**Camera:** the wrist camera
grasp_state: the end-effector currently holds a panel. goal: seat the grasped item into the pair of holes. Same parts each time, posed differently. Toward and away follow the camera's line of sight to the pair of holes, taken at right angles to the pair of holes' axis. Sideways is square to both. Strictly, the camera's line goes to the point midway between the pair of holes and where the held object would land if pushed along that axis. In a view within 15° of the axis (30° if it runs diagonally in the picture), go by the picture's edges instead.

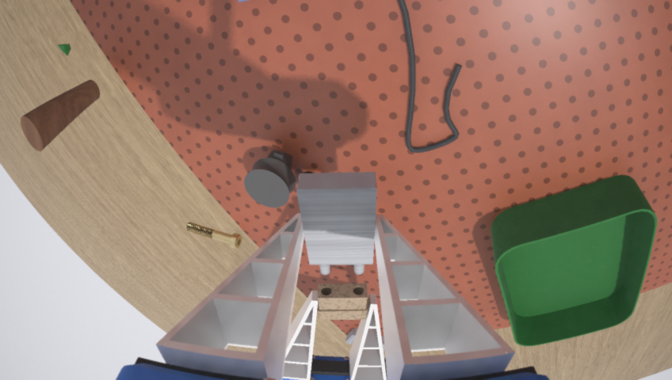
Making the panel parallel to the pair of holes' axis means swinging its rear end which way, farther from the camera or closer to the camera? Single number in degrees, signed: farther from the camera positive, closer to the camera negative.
-1

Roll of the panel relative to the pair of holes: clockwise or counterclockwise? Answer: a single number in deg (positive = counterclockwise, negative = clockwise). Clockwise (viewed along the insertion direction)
-2

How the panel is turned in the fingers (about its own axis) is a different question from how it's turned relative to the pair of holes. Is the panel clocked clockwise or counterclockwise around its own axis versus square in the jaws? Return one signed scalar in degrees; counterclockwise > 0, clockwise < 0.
0

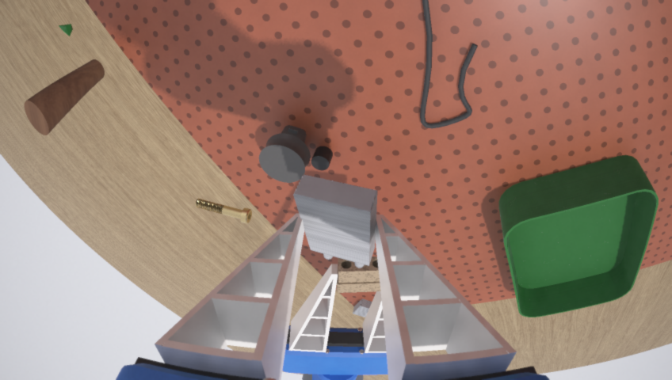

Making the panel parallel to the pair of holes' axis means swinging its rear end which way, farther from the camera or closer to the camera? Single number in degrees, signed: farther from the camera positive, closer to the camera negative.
7

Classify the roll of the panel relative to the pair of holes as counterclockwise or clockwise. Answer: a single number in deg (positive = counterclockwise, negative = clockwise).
-20

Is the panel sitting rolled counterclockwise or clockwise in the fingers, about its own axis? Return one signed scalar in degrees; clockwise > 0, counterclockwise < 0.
17

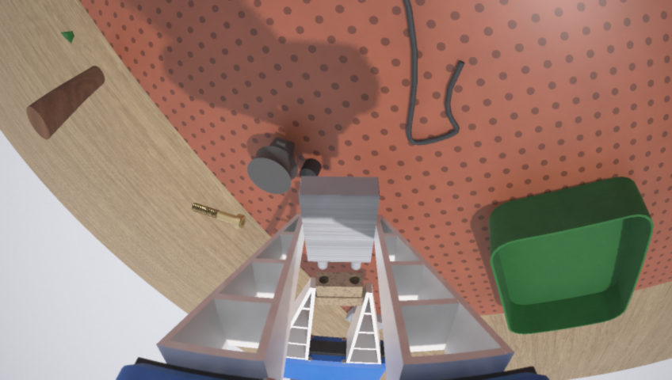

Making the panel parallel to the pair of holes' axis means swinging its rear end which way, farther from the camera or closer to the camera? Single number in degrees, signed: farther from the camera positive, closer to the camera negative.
0

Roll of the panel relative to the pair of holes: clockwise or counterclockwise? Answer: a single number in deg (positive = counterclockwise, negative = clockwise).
0

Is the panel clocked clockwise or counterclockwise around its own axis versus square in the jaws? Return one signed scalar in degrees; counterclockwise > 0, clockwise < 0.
0

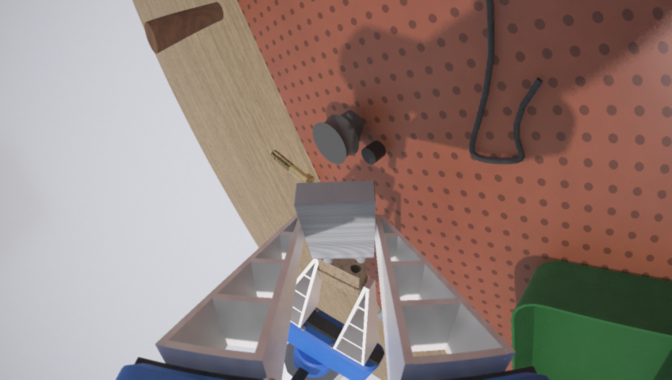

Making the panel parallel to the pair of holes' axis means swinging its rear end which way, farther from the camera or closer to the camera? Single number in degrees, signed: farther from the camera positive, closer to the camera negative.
5

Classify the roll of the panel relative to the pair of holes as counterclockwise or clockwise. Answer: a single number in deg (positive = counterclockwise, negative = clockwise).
29

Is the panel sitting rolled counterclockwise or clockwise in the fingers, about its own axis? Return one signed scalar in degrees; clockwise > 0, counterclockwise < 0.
0

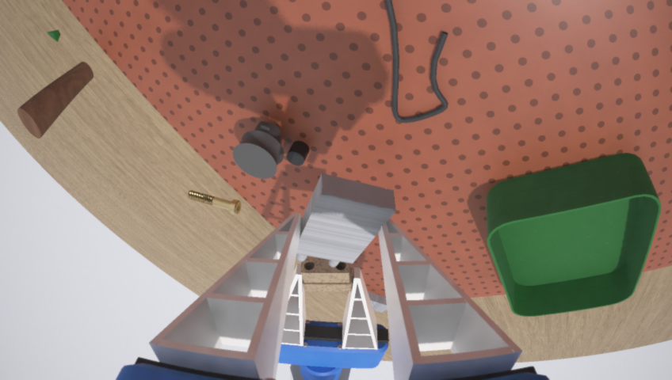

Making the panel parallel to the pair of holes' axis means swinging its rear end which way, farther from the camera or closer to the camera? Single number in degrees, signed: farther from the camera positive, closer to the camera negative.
5

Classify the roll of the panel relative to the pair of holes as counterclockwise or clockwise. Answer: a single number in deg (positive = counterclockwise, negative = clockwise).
0

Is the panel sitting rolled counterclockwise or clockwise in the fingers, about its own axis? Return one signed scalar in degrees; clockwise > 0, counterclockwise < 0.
0

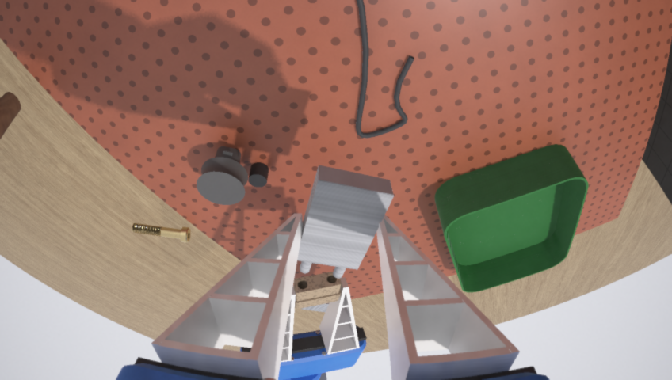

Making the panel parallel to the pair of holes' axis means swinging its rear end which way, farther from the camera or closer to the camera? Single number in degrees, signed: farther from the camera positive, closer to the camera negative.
-13

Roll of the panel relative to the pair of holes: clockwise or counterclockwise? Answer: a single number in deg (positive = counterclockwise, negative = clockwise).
-16

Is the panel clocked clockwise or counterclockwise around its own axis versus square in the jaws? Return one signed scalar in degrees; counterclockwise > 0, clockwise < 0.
3

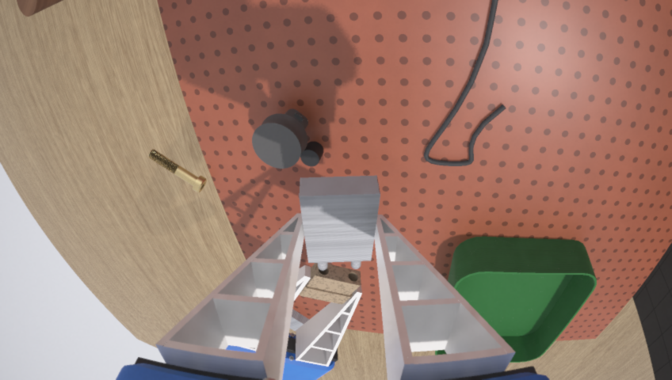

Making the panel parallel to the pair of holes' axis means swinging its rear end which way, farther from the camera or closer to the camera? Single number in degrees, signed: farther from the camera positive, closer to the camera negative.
15

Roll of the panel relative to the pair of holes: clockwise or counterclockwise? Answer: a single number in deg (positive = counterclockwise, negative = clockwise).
3

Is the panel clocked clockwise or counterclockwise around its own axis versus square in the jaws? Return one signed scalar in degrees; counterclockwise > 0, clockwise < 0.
3

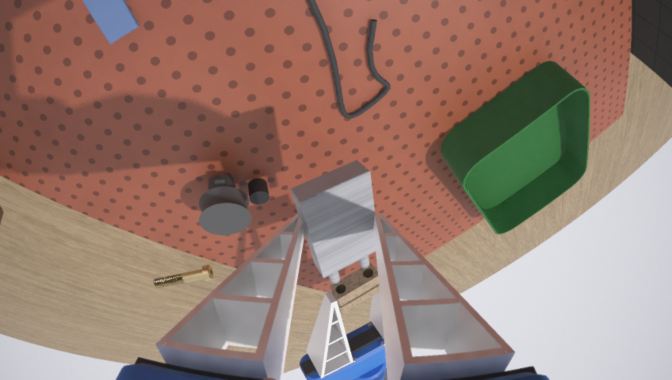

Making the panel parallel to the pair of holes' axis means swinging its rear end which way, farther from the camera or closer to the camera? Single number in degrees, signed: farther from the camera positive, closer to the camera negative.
-14

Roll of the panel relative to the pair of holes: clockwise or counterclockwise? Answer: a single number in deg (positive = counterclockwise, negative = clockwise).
0

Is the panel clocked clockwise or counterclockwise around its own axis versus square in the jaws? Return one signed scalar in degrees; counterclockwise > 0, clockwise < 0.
29
